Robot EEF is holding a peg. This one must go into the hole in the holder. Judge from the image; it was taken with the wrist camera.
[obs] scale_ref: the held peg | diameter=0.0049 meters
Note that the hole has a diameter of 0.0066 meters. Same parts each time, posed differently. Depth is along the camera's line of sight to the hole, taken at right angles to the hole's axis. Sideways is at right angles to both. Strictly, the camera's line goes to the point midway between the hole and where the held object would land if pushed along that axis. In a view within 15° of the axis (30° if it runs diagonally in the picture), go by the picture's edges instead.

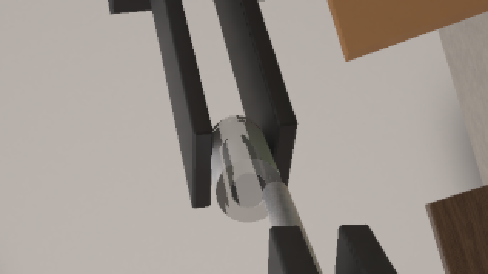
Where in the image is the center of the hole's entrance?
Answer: (249, 190)
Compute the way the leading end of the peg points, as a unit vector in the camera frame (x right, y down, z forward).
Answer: [-0.02, -0.48, 0.88]

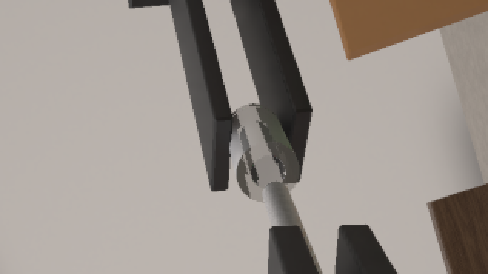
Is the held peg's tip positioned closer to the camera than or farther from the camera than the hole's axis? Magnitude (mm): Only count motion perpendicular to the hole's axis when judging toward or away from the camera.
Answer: 0.0 mm
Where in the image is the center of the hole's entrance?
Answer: (267, 172)
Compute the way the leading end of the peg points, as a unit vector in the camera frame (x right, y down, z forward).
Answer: [-0.02, -0.48, 0.88]

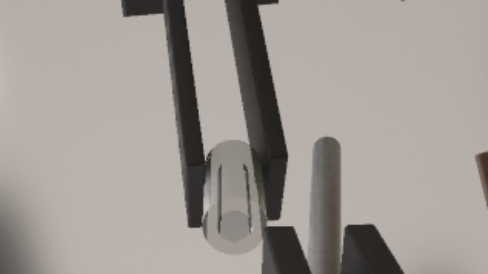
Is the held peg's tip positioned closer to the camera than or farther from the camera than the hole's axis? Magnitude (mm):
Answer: closer, 13.8 mm
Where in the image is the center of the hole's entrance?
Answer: (234, 226)
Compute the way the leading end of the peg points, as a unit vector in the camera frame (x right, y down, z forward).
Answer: [0.15, -0.65, 0.74]

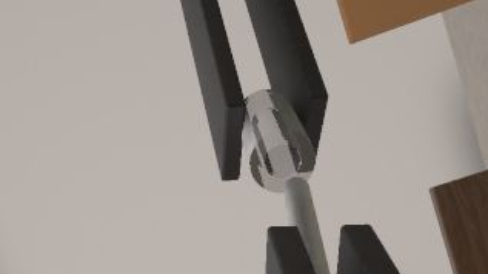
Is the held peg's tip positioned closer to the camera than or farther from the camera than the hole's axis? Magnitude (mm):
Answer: farther, 3.3 mm
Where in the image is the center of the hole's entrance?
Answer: (282, 161)
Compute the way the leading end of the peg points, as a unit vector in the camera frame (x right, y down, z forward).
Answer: [0.05, -0.50, 0.87]

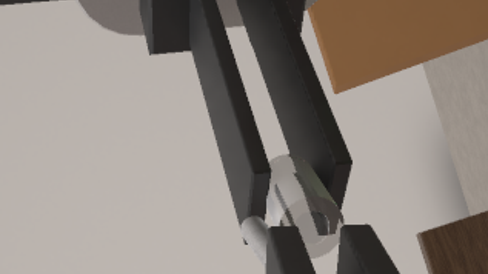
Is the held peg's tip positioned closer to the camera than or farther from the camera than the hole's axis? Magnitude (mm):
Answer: closer, 5.3 mm
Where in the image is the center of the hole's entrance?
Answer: (311, 228)
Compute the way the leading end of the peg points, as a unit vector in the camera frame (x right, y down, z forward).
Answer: [-0.10, -0.33, 0.94]

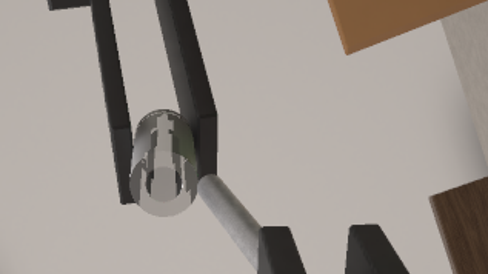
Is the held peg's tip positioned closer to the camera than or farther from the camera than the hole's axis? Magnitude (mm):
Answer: farther, 0.7 mm
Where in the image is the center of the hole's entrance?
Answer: (164, 184)
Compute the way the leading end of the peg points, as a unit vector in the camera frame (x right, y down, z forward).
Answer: [-0.27, -0.50, 0.82]

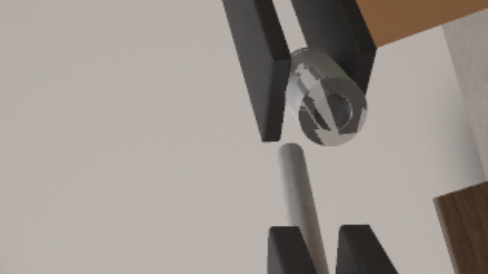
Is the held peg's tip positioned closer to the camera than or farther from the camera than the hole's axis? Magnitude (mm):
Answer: farther, 0.3 mm
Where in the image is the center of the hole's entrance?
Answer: (333, 112)
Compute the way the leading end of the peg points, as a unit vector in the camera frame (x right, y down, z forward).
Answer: [0.02, -0.63, 0.78]
